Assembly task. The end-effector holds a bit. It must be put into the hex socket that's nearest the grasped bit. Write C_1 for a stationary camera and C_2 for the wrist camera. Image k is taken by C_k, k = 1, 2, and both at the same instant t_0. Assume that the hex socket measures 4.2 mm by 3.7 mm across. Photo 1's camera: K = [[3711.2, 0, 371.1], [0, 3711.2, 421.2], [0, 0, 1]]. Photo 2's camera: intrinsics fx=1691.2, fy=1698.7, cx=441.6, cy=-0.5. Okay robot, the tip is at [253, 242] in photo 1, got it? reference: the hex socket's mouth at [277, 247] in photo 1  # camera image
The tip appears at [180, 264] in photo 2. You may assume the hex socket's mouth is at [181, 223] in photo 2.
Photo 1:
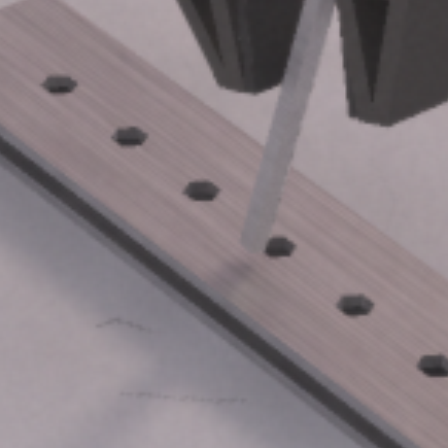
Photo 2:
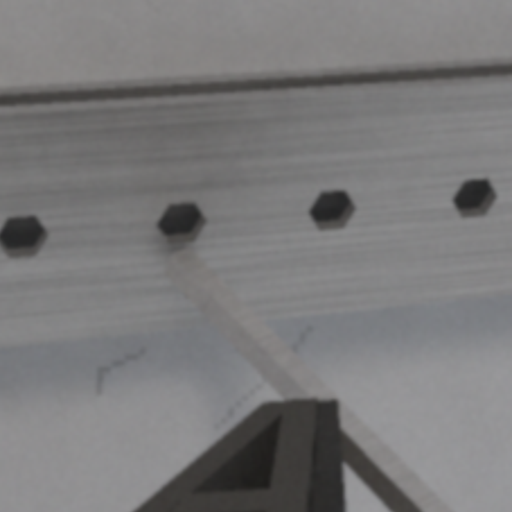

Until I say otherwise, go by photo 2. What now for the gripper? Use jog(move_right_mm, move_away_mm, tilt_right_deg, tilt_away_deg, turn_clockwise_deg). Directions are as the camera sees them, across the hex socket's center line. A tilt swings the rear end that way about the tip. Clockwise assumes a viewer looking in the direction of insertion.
jog(1.2, -2.7, -16, -10, 6)
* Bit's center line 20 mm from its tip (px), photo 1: [286, 123]
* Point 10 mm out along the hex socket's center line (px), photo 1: [279, 168]
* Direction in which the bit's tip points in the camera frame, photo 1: [-0.19, 0.56, 0.81]
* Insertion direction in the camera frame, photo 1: [-0.04, 0.78, 0.62]
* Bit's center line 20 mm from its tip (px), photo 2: [307, 395]
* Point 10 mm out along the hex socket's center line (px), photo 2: [203, 282]
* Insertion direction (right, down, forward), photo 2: [-0.31, -0.33, 0.89]
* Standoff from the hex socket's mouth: 1.6 mm
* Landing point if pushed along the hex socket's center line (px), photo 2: [176, 255]
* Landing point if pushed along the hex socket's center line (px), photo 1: [253, 255]
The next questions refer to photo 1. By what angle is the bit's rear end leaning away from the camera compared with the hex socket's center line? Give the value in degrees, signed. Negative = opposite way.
-17
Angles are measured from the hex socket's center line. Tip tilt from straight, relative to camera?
17° away from the camera.
